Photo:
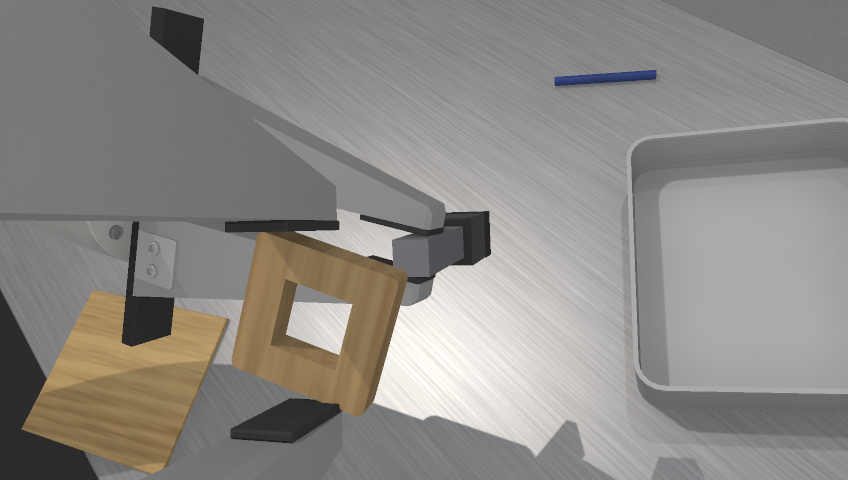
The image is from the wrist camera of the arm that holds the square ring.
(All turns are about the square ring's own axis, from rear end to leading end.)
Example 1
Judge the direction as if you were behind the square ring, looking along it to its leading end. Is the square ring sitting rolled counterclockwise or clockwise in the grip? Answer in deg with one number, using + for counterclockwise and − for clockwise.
-20
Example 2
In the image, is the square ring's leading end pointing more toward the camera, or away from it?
away
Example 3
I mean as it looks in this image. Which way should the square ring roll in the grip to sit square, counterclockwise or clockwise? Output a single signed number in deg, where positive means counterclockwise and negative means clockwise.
20
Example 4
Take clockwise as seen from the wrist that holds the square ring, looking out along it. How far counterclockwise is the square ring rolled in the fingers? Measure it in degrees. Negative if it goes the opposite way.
-20
